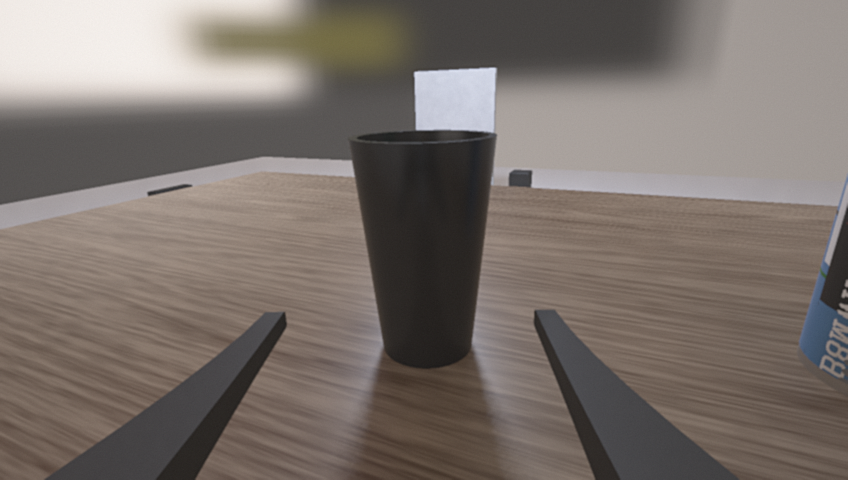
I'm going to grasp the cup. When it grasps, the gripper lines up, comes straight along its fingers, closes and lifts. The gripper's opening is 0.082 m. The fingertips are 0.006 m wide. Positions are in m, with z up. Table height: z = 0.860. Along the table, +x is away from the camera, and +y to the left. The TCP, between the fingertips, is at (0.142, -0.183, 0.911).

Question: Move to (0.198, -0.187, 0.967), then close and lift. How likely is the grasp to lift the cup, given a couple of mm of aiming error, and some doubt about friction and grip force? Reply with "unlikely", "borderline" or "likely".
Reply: borderline
